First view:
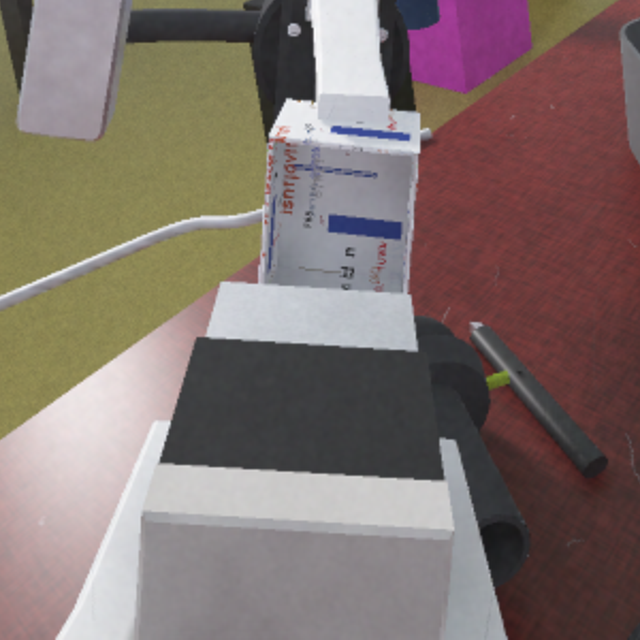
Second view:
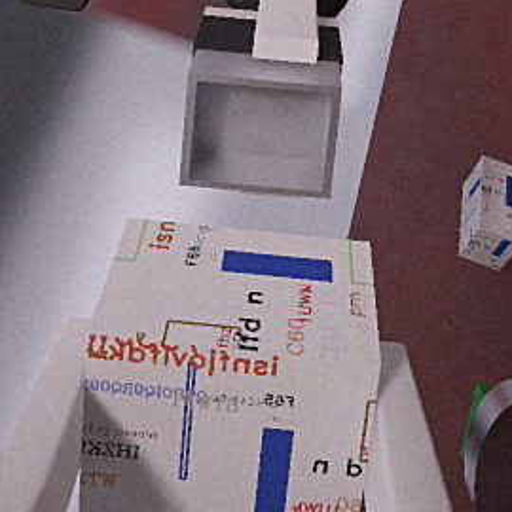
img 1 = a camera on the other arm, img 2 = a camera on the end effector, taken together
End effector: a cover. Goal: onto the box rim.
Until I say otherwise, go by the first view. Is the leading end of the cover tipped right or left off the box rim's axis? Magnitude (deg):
Left, 5°

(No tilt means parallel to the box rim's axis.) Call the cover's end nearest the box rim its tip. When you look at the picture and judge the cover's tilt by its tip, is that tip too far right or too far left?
The tip is too far left.

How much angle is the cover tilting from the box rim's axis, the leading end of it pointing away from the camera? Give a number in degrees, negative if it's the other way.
1
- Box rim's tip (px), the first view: (307, 405)
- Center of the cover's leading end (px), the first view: (336, 236)
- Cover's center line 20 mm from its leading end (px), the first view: (345, 195)
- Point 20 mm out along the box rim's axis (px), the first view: (313, 328)
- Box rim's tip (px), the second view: (260, 136)
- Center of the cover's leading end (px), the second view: (241, 310)
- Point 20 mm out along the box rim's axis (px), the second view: (255, 182)
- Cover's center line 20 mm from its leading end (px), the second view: (228, 418)
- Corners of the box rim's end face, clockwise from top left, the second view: (188, 73), (342, 87), (330, 198), (178, 185)
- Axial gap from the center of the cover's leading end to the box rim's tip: 53.5 mm
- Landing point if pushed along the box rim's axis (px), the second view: (258, 150)
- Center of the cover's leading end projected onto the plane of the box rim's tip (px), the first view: (330, 406)
